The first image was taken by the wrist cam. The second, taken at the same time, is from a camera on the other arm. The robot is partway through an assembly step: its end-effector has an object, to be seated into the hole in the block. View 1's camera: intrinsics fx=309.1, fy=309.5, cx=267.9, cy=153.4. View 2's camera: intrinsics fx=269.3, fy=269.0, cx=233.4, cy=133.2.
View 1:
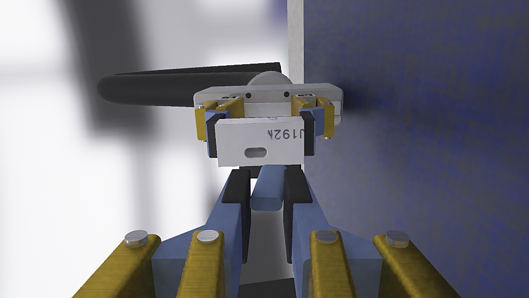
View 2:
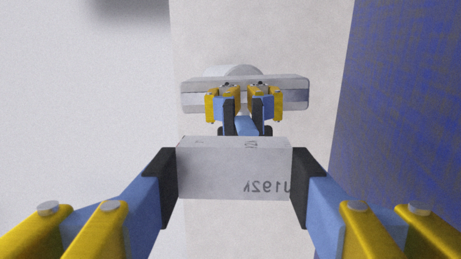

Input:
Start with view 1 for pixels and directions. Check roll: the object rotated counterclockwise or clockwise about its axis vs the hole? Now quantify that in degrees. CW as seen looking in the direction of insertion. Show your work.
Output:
Across its tip, its midline runs from (261, 169) to (287, 170)
Matched to the hole, that would run from (261, 169) to (287, 170)
So it's rolled about 0°
So: 0°
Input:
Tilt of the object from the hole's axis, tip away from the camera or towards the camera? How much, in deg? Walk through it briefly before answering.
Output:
If it were straight, the object would be seen about 20° from end-on
It's seen about 21° from end-on
Its tail end leans 21 - 20 = 1° away from the camera, so its tip points towards the camera
So: 1° towards
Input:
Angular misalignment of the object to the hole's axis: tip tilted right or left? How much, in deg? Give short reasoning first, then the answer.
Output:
Tip at (274, 170)
30 mm back along its center line: (266, 199)
If it were straight, that would be at (276, 198)
The difference has a component of 9.3 px left
At about 2.8 px/mm, that's 9.3 / 2.8 = 3.3 mm
Its tail end leans asin(3.3 / 30) = 6° that way, so its tip points right
So: 6° right
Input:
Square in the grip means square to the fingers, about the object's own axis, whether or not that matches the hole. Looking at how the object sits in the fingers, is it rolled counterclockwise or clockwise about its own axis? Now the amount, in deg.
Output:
2° counterclockwise
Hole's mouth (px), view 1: (255, 152)
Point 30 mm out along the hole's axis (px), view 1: (253, 172)
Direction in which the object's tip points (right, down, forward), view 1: [0.11, -0.30, 0.95]
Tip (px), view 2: (248, 133)
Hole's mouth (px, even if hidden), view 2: (229, 151)
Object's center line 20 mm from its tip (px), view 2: (244, 124)
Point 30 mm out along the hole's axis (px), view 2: (232, 132)
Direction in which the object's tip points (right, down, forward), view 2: [0.07, 0.30, -0.95]
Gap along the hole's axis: 27.0 mm
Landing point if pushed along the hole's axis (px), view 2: (249, 150)
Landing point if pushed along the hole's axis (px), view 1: (273, 152)
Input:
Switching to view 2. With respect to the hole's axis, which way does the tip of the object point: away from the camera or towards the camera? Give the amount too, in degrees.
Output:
1° away
